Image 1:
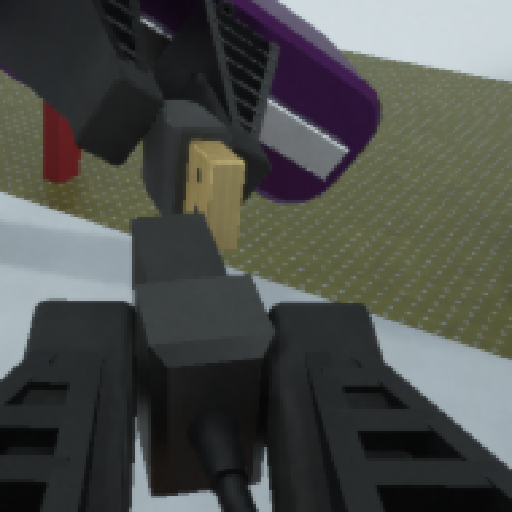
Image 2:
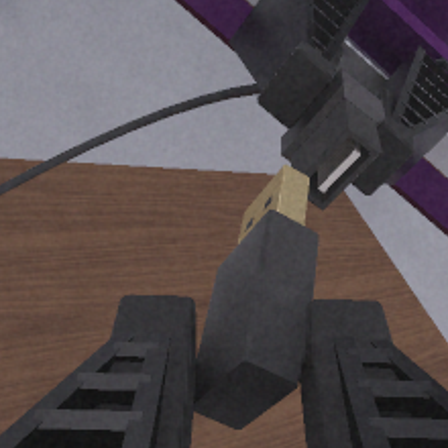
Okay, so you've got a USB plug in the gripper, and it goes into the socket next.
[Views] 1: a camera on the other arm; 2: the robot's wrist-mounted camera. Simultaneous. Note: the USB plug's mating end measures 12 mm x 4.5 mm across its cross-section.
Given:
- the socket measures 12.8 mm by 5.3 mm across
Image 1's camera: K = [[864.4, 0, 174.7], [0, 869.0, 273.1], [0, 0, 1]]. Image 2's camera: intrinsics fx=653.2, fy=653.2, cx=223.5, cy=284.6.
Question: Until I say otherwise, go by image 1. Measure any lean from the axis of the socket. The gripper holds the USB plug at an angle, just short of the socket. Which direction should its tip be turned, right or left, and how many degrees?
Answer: Left, 7 degrees
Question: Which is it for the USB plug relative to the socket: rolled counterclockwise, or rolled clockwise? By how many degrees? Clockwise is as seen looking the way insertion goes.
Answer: counterclockwise, 6°
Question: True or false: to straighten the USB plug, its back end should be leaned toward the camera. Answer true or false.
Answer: true
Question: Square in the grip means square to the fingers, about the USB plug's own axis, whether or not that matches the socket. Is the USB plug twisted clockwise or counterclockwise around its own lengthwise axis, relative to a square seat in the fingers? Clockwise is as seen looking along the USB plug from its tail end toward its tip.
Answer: clockwise
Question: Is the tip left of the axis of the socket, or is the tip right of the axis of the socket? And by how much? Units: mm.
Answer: right, 9 mm
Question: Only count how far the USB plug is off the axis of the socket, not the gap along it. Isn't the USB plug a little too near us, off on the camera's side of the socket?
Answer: No
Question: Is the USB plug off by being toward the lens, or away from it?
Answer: Away from the lens, 6 mm.
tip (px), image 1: [225, 207]
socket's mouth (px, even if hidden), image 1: [166, 272]
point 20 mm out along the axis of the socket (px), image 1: [141, 185]
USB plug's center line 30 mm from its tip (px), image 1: [172, 150]
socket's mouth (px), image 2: [335, 170]
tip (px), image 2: [276, 195]
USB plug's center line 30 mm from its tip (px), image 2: [248, 354]
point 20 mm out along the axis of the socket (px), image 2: [341, 231]
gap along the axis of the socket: 17 mm
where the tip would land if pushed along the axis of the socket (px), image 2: [278, 147]
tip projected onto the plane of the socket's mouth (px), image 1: [258, 283]
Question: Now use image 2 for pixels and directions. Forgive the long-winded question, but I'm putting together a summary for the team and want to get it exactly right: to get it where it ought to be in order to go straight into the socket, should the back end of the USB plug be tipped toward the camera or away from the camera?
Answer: Toward
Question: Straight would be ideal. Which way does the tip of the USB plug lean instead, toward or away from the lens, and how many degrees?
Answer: Toward the lens, 11°
